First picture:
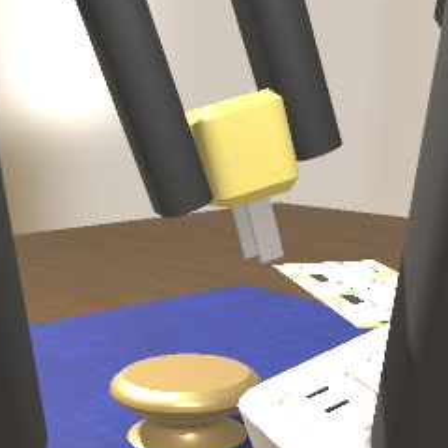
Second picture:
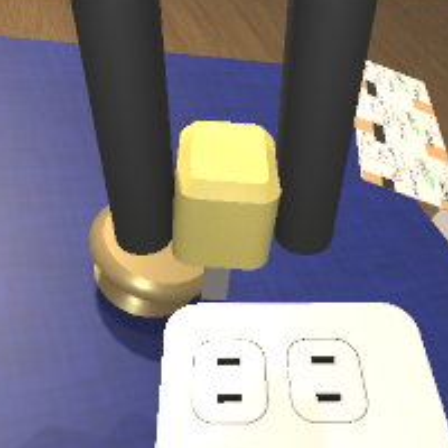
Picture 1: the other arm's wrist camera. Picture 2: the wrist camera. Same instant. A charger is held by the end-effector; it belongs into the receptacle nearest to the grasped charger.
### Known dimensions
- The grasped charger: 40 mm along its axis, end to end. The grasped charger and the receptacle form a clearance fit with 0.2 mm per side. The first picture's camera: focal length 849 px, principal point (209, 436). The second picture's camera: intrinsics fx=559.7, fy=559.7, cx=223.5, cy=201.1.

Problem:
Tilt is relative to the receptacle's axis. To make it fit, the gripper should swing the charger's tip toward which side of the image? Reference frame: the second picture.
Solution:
Right

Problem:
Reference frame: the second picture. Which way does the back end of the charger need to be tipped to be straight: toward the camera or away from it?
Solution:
The back end needs to be tipped toward the camera.

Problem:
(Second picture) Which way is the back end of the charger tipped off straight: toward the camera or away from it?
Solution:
The back end is tipped away from the camera.

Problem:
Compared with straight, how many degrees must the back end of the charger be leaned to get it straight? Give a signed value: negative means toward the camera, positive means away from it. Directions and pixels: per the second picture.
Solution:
-5°

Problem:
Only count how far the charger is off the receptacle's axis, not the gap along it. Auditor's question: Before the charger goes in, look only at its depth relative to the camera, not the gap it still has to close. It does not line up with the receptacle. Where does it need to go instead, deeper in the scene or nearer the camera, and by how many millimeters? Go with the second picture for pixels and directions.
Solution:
Nearer the camera, 2.5 mm

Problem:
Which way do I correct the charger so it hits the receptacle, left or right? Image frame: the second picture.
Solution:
right
